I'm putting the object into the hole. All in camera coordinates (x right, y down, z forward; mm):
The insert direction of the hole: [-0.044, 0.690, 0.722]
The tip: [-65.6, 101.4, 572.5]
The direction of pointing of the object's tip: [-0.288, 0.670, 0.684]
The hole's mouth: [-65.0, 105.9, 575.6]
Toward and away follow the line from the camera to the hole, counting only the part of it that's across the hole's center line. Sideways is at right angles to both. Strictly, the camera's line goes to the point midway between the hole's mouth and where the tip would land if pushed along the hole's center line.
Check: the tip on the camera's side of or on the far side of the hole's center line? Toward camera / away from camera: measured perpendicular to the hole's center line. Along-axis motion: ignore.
far side
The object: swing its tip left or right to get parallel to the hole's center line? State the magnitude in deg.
14.2 deg right
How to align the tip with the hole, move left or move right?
right
